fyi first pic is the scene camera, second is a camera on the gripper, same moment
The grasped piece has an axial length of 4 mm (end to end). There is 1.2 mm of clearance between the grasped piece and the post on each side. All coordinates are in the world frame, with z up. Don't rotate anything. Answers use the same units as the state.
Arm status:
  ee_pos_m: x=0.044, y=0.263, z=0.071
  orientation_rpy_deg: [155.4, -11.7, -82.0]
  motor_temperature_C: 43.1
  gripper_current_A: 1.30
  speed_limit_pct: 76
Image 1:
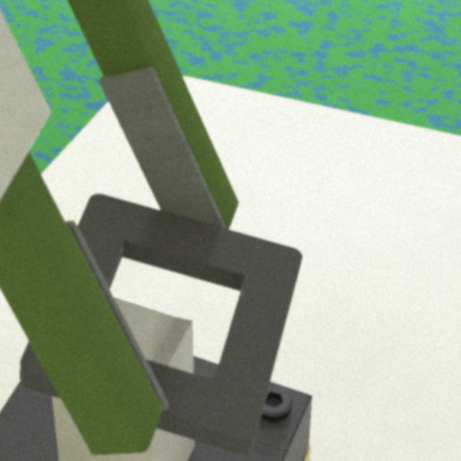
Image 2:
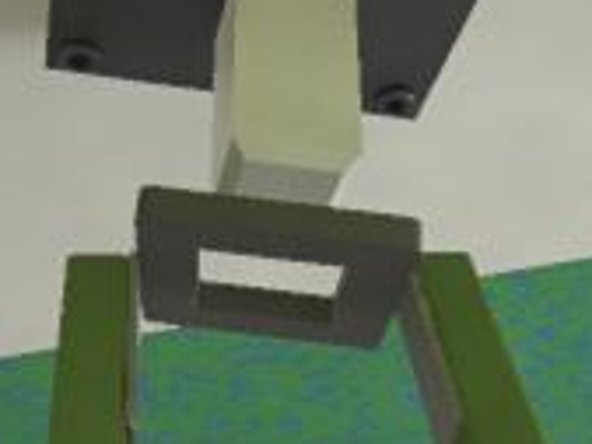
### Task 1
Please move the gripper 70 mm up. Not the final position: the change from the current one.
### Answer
x=0.000, y=0.000, z=0.070

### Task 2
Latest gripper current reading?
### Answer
1.30 A
